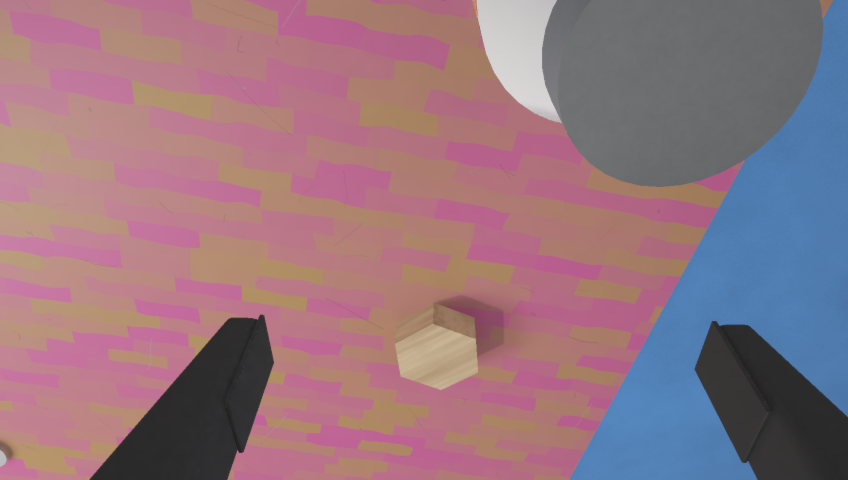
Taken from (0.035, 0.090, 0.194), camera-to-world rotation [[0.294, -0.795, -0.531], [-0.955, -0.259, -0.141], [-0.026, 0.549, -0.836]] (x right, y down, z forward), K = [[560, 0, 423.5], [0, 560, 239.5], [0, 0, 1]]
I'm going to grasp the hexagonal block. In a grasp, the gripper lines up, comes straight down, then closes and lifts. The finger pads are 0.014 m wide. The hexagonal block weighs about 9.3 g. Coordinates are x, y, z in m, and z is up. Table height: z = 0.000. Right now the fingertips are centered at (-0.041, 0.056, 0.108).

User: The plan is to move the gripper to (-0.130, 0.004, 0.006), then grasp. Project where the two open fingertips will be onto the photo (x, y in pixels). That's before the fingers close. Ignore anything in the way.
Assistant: (409, 346) and (606, 349)

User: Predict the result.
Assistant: A finger hits the hexagonal block on the way in.

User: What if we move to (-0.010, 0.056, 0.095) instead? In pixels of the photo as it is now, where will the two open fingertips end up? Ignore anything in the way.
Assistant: (309, 187) and (762, 191)

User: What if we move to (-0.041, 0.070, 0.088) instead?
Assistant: (231, 264) and (613, 268)

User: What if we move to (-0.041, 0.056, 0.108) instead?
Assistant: (270, 337) and (701, 344)

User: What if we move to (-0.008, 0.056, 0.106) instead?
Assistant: (299, 204) and (796, 209)

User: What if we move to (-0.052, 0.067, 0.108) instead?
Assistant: (211, 363) and (627, 369)

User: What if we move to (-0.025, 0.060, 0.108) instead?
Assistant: (261, 278) and (730, 283)
